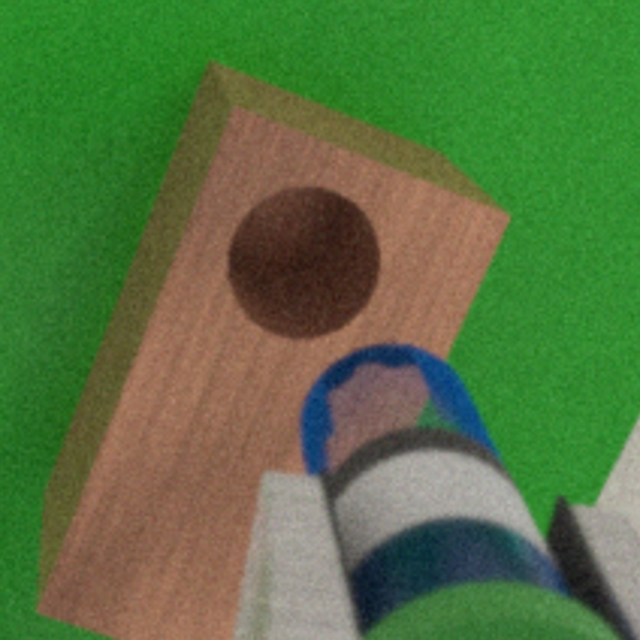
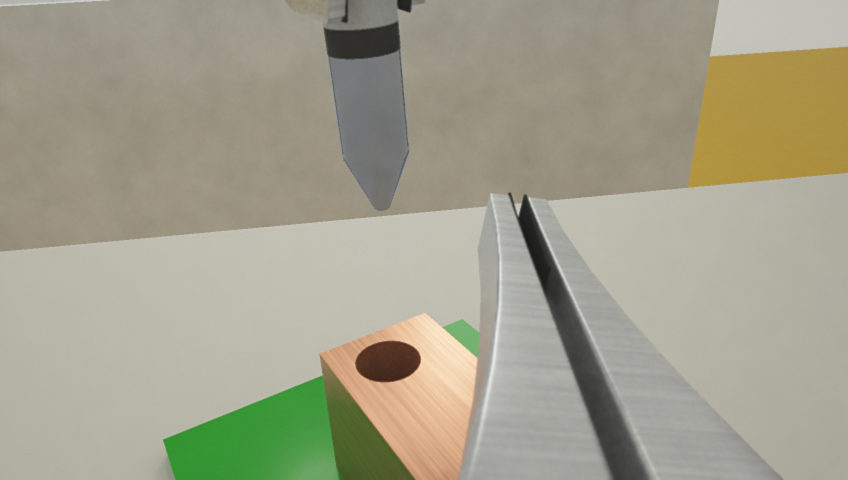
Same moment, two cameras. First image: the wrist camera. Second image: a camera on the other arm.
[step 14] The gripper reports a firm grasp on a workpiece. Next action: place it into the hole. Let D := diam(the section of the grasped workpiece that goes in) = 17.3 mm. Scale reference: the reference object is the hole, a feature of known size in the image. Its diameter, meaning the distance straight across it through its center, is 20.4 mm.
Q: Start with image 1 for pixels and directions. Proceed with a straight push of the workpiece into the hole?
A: Not yet. Swing the workpiece's rear end 3° to the right, pivoting on its tip. Move the workpiece 1 mm to the left and 1 mm toward the top of the picture. Then guide it straight in.
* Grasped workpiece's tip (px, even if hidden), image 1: x=371, y=383
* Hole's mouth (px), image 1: x=304, y=264
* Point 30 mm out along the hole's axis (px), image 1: x=332, y=321
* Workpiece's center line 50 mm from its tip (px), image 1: x=430, y=562
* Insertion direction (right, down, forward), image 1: [-0.04, -0.40, 0.91]
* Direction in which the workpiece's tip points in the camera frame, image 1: [0.01, -0.41, 0.91]
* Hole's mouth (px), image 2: x=388, y=360
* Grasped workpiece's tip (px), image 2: x=382, y=207
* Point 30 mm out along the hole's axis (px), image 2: x=381, y=276
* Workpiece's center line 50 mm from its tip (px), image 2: x=359, y=13
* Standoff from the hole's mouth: 52 mm
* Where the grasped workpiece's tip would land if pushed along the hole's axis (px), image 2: x=394, y=359
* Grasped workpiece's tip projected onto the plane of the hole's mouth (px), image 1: x=314, y=273
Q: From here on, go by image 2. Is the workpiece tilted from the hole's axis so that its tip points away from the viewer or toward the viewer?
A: Away
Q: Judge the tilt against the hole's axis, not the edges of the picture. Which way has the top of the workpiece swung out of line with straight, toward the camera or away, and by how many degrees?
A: Toward the camera, 2°
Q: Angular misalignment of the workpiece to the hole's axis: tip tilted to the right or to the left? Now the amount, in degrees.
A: Right, 2°
